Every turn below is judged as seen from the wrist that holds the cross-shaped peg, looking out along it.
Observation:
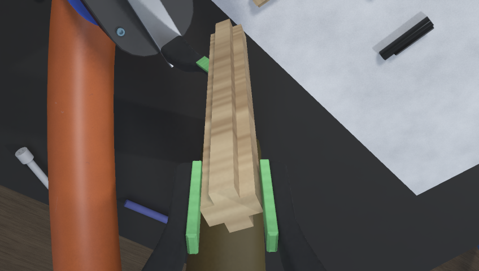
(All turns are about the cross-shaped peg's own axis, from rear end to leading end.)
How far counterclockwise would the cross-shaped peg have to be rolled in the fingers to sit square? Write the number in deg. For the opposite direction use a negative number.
-20
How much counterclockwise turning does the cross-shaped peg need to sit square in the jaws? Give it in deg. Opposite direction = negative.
-20
